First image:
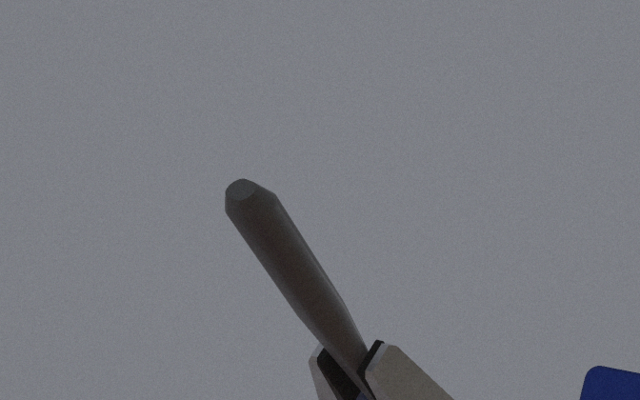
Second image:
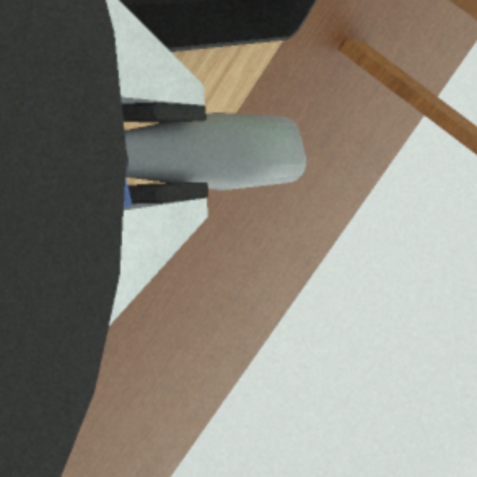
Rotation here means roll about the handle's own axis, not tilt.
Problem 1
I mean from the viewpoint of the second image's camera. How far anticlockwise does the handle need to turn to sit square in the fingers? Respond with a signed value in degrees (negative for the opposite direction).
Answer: -12
